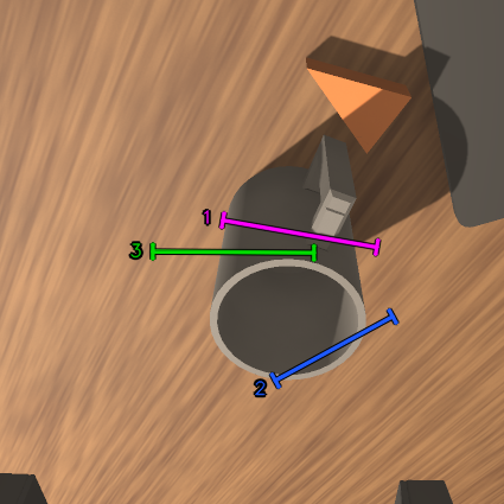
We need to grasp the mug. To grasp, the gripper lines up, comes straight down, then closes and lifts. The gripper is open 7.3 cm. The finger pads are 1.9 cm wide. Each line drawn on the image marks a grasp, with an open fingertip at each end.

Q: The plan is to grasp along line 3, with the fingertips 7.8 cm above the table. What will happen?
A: A finger hits the mug on the way in.
